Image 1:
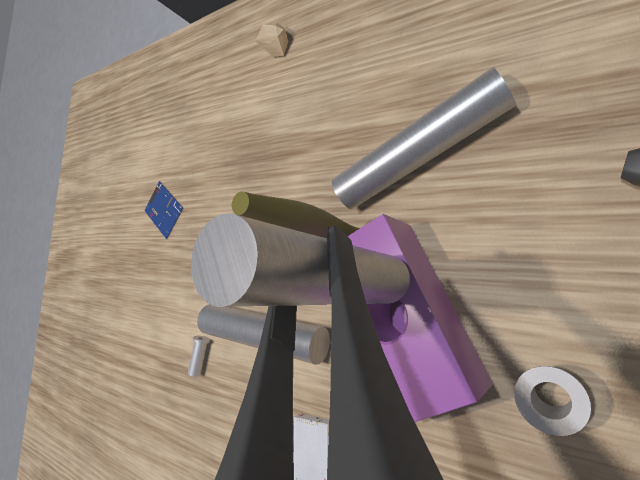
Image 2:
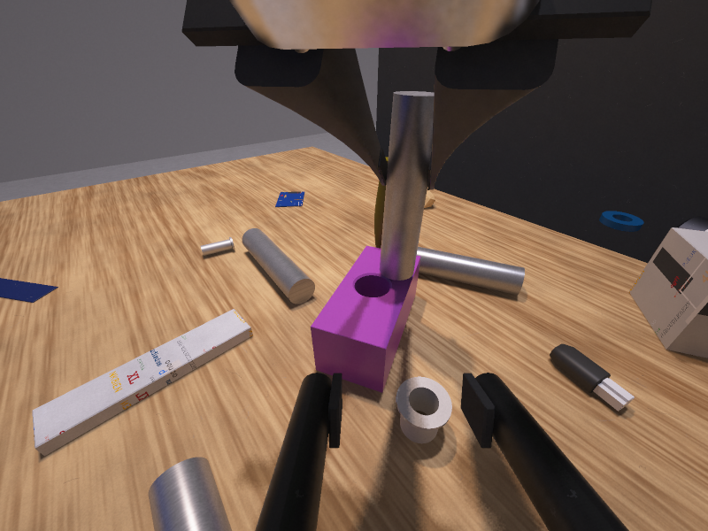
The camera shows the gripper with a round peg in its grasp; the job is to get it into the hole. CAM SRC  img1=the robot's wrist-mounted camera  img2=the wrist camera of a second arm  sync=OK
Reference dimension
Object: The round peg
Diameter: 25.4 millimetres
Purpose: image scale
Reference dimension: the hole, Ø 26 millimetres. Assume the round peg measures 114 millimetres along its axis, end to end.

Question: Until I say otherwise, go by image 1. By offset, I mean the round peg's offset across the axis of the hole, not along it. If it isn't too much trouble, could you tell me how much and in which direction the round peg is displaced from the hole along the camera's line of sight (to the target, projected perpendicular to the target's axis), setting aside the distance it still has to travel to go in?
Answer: 5.6 mm toward the camera
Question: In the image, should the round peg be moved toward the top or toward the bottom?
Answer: Bottom
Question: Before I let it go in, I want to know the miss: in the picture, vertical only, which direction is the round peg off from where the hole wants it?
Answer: Up
